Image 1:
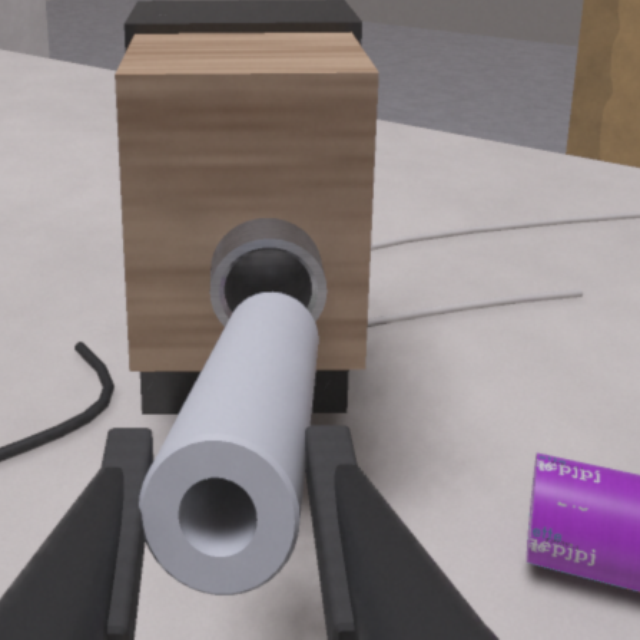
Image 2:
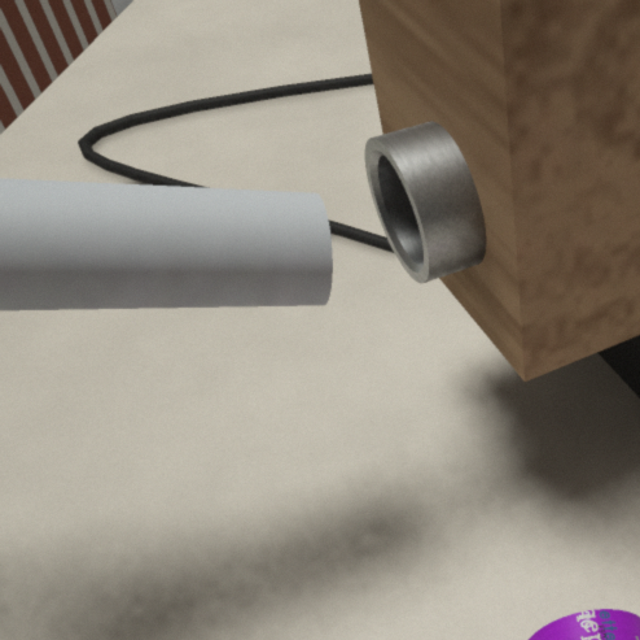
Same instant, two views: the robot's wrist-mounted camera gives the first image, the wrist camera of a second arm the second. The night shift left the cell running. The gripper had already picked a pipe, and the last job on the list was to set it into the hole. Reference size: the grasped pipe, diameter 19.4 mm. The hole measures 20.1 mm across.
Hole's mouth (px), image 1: (268, 292)
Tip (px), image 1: (272, 338)
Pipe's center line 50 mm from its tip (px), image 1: (245, 426)
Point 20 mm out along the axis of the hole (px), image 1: (273, 340)
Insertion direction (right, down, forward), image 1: [0.00, -0.30, 0.95]
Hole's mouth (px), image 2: (396, 213)
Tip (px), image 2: (318, 250)
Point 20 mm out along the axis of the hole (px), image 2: (289, 246)
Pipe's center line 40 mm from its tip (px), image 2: (53, 246)
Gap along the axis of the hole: 15.2 mm
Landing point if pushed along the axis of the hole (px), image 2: (398, 225)
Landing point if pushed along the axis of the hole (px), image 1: (268, 302)

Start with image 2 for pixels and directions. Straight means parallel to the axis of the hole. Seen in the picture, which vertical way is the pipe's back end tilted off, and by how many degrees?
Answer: Up, 18°

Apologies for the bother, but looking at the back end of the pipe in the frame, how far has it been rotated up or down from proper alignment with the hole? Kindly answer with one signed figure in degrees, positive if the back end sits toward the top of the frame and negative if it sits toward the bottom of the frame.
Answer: +18°

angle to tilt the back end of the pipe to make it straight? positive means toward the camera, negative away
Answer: -3°

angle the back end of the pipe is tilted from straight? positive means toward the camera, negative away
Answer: +3°

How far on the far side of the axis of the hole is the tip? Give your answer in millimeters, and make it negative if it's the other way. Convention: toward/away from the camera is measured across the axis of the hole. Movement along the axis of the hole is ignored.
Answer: 1.4

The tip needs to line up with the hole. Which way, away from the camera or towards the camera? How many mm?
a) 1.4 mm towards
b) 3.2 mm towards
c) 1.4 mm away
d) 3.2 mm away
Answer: a

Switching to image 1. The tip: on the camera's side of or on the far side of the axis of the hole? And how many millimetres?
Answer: Far side, 2.5 mm

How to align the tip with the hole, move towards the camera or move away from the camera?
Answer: Towards
